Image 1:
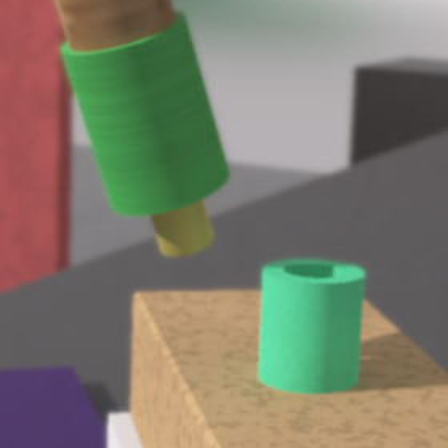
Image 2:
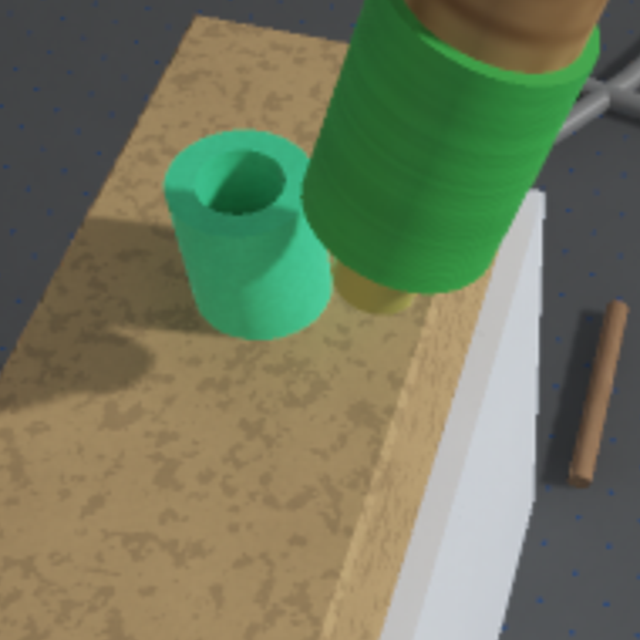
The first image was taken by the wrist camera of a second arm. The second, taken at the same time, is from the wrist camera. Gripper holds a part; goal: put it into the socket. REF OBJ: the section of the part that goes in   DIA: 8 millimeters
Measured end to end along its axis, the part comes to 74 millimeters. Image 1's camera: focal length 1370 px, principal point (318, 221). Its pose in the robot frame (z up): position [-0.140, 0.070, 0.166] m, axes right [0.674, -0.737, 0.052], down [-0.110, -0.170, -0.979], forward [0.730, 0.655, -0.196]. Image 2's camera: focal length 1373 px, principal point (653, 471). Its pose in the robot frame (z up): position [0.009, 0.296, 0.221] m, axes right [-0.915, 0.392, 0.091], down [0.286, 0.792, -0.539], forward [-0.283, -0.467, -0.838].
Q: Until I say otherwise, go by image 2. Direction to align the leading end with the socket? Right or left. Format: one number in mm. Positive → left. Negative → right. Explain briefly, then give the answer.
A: Leading end at (372, 283), socket at (240, 181)
Gap along the axis ≈ 1.5 mm
Pushed straight in, it lands at (373, 293)
Its miss has a component of 112.2 px right
Scale that way ≈ 10.77 px/mm
Offset = 112.2 / 10.77 = 10.4 mm
=> +10.4
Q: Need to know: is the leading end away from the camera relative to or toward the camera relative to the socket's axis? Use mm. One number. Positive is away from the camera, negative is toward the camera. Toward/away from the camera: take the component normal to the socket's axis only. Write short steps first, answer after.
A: Image 2: leading end at (372, 283), socket at (240, 181)
Image 1: leading end at (187, 245), socket at (313, 270)
Let g be the gap along the axis, d the offset away from image 2's camera, and s the offset to the right in image 2
s ≈ 10.4 mm
In image 2 it looks -10.8 mm out along the axis: 0.71 g + 0.7 d - 0.04 s = -10.8
In image 1 it looks 2.8 mm out along the axis: 0.97 g - 0.18 d - 0.15 s = 2.8
Solving: g = 1.5 mm, d = -16.3 mm
=> -16.3
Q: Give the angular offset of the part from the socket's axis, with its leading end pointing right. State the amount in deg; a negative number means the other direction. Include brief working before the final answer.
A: Leading end at (372, 283)
30 mm back along its center line: (481, 29)
If it were straight, that would be at (339, 17)
The difference has a component of 139.3 px right
At about 13.38 px/mm, that's 139.3 / 13.38 = 10.4 mm
Its top leans asin(10.4 / 30) = 20° that way, so its leading end points left
=> -20
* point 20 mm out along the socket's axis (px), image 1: (321, 129)
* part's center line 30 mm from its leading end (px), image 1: (128, 49)
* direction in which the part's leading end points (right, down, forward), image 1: [0.23, 0.89, 0.39]
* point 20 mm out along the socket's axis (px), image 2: (202, 13)
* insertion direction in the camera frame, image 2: [-0.09, 0.54, 0.84]
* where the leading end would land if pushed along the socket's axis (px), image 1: (187, 254)
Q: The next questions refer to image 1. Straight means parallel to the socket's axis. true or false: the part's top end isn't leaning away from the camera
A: true
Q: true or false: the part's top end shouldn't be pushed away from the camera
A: false
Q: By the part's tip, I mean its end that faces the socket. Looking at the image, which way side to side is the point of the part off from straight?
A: Right
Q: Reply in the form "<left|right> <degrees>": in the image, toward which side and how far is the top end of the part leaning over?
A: left 17
